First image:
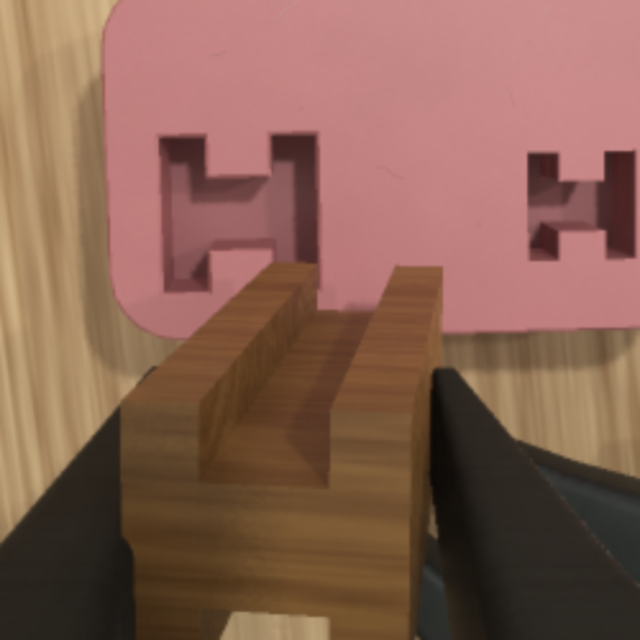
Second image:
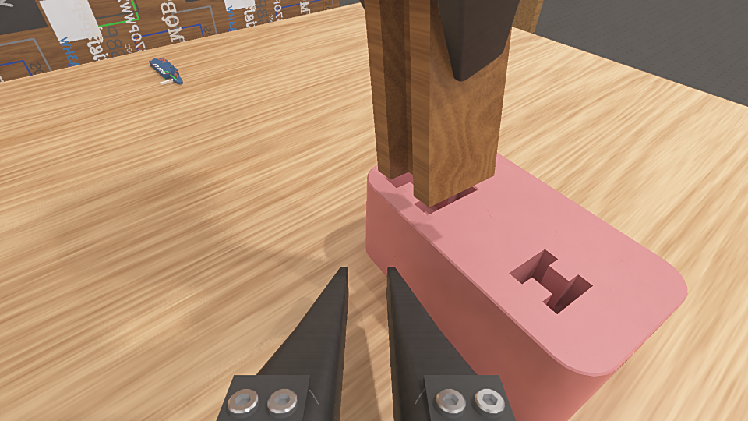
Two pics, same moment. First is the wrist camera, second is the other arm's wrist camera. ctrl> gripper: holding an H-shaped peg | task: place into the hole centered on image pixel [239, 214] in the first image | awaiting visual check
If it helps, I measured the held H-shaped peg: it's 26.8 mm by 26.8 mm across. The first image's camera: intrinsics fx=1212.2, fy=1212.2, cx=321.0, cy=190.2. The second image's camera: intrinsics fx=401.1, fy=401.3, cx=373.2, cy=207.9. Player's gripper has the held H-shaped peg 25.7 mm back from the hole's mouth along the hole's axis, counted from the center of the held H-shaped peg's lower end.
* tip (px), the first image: (355, 349)
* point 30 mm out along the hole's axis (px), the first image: (228, 233)
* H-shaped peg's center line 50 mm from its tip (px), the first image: (309, 449)
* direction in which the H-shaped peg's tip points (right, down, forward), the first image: [0.13, -0.10, 0.99]
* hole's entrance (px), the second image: (430, 182)
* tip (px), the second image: (434, 173)
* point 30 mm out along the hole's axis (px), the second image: (440, 120)
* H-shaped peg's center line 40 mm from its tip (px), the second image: (436, 47)
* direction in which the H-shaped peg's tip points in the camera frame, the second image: [0.08, 0.80, 0.60]
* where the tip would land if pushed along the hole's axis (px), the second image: (425, 227)
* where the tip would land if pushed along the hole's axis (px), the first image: (349, 319)
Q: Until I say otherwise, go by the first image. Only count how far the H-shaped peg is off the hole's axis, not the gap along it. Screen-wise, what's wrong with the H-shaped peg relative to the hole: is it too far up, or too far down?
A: It's too far down on the screen.
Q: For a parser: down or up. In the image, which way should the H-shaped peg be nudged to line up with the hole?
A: up
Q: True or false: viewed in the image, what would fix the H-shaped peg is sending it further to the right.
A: False
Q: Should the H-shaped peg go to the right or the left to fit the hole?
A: It should go to the left.
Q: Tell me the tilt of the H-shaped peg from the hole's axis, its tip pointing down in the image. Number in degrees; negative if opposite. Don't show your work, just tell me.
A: -2
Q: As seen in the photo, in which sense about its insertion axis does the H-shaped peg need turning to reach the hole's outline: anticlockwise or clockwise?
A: anticlockwise
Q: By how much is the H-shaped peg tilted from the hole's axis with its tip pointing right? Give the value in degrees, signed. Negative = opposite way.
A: 8
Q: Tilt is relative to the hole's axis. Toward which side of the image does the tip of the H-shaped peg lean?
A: Right
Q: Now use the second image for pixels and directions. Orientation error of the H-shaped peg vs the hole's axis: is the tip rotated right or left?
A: right
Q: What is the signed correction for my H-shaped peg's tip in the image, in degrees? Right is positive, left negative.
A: -7°
